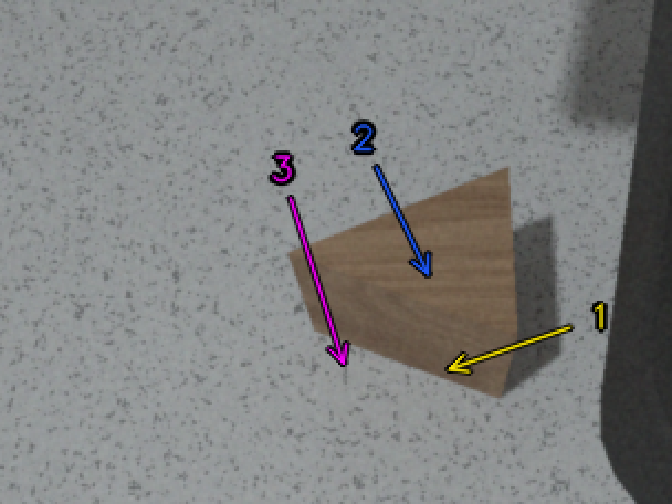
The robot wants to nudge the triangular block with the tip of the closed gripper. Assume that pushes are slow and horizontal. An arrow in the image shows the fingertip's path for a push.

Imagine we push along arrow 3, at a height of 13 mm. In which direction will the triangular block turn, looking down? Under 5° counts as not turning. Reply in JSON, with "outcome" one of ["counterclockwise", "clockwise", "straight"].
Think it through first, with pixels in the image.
The push goes from (290, 197) to (343, 363).
In the image, it goes mostly down.
The center of mass is at (437, 293). Projected to the push's height, it's at (436, 306).
The push's line passes left of the center of mass.
Pushing down, left of the center of mass, turns it counterclockwise.
Answer: {"outcome": "counterclockwise"}
